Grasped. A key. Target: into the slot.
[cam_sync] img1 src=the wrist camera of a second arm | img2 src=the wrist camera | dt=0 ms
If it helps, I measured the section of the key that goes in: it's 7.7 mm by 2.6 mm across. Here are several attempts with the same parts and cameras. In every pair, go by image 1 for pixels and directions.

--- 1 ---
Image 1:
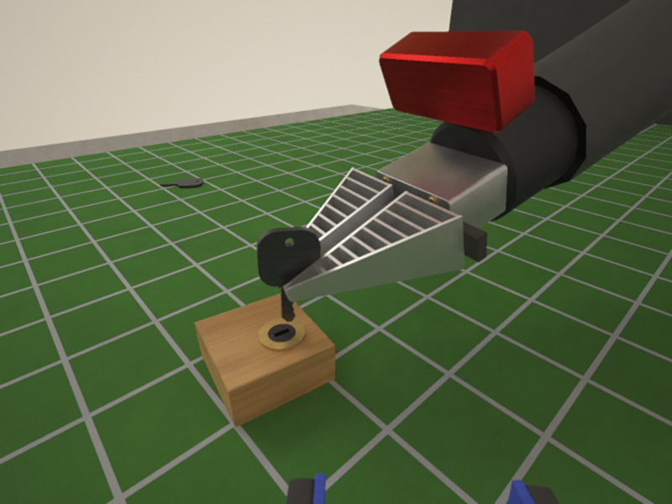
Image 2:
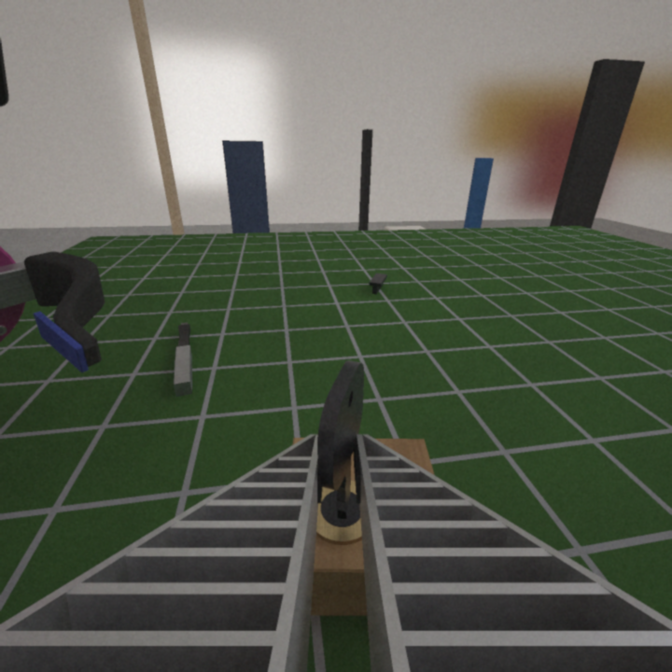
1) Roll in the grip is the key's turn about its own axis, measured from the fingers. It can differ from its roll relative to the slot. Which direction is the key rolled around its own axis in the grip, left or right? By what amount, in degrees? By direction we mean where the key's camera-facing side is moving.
17° left

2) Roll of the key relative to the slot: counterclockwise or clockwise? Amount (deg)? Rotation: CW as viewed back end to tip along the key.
17° clockwise
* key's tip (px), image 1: (289, 320)
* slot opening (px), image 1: (281, 332)
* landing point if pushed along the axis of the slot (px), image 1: (290, 329)

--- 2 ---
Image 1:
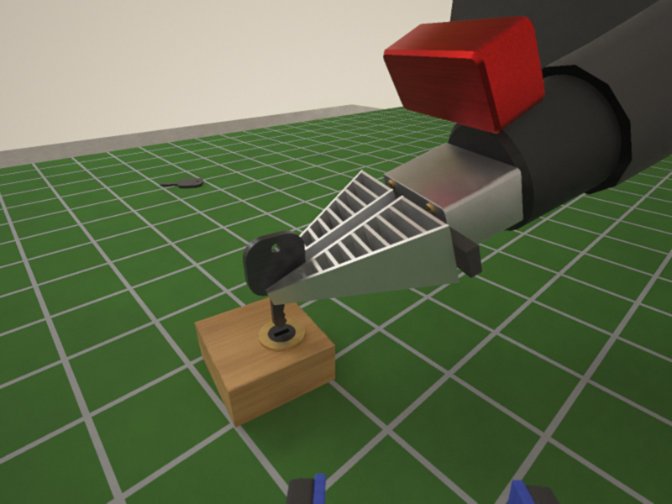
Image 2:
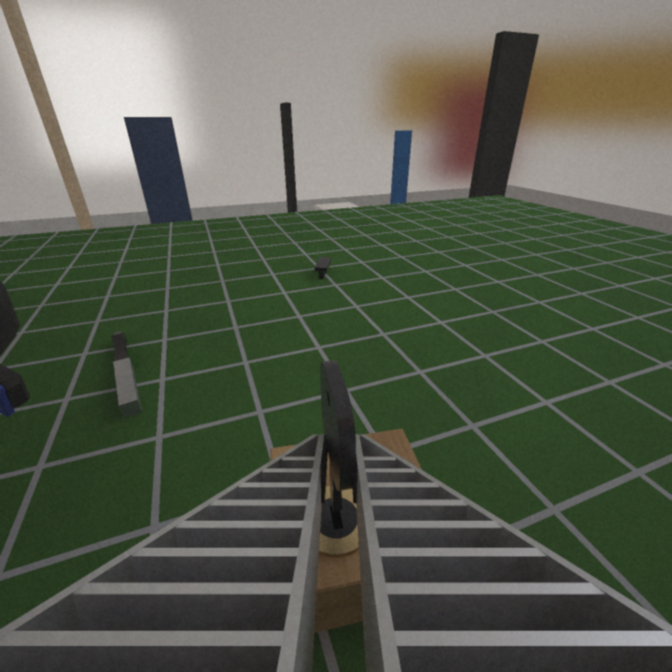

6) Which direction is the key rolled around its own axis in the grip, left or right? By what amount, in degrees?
11° right

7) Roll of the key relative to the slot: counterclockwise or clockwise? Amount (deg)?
0°
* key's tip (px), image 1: (281, 325)
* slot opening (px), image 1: (281, 332)
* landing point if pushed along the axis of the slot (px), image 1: (281, 332)
